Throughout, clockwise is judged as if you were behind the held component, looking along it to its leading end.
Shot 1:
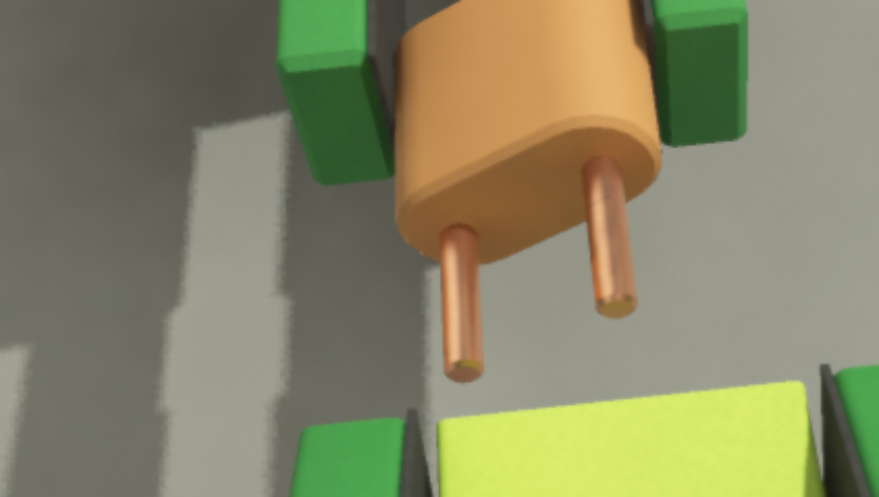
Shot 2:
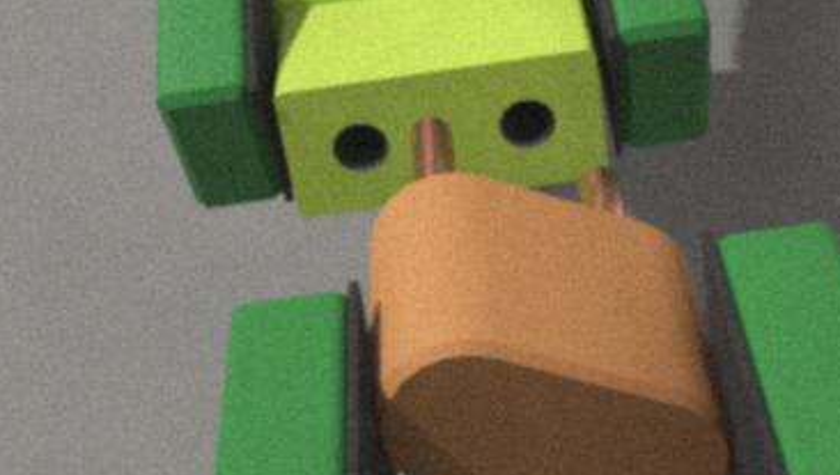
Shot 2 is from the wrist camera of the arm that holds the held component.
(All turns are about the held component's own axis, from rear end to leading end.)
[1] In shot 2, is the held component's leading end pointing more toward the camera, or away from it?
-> away

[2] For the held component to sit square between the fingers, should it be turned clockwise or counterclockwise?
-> counterclockwise
